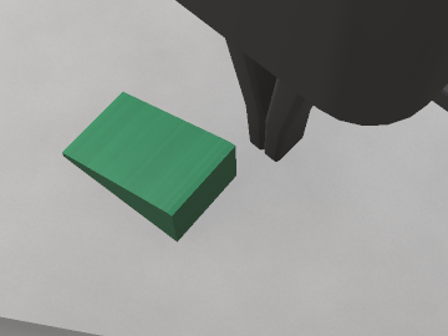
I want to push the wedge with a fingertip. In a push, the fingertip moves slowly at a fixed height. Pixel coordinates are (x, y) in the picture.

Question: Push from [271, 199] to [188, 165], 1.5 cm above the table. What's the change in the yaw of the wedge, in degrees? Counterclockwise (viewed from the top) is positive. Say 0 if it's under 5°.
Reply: 0

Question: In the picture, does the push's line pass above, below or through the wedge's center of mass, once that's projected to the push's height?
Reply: Through it

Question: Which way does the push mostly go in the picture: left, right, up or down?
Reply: left
